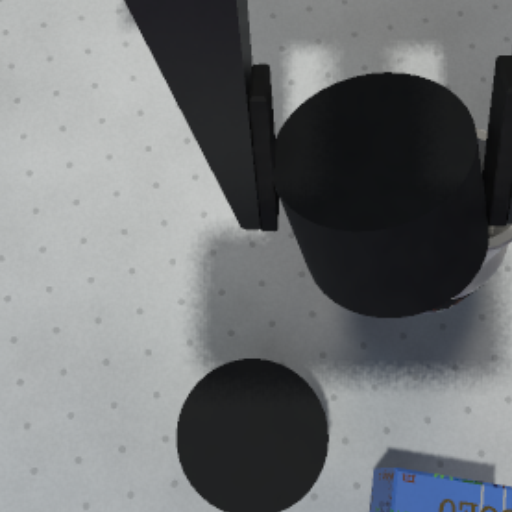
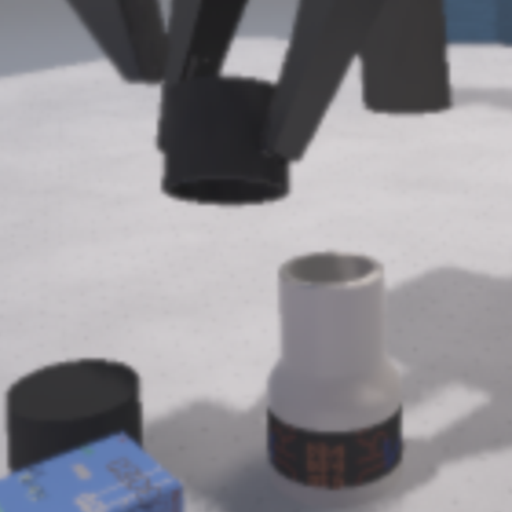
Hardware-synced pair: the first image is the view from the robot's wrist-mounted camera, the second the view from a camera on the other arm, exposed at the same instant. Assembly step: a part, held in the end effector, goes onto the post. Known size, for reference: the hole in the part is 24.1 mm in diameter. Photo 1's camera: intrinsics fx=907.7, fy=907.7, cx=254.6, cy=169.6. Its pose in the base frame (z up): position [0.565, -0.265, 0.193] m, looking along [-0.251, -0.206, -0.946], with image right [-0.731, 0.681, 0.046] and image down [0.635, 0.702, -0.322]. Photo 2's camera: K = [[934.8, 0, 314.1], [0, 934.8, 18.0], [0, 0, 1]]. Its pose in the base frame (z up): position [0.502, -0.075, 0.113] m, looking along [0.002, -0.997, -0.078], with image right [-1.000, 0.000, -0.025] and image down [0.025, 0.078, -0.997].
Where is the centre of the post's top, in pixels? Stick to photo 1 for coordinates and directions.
(471, 187)
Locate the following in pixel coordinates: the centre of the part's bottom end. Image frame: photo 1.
(395, 238)
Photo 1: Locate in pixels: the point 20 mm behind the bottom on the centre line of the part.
(372, 154)
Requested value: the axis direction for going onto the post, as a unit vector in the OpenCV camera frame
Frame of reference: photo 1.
[-0.05, 0.32, 0.95]
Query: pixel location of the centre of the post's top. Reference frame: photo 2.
(331, 268)
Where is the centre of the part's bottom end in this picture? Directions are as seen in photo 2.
(226, 192)
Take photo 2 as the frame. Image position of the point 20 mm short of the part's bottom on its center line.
(229, 103)
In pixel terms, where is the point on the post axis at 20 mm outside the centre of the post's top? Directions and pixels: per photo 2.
(328, 175)
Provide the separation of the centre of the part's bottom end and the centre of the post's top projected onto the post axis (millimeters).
16.5 mm
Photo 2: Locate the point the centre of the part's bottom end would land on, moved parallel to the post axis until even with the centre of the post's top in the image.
(228, 267)
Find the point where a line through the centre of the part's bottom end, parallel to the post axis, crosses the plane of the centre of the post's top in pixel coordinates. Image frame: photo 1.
(376, 263)
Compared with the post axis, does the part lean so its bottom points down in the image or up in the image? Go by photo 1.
down
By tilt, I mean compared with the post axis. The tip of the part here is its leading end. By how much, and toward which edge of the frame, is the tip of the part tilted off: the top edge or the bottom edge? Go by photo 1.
21° toward the bottom edge
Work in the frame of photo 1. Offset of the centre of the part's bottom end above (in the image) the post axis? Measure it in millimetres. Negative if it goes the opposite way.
-13.7
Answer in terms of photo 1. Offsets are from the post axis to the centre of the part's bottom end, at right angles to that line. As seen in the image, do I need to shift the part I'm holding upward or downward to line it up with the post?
upward
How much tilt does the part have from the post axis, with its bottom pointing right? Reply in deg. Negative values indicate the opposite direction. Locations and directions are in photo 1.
+18
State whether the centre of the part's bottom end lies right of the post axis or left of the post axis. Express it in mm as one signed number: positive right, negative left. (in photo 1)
-17.3
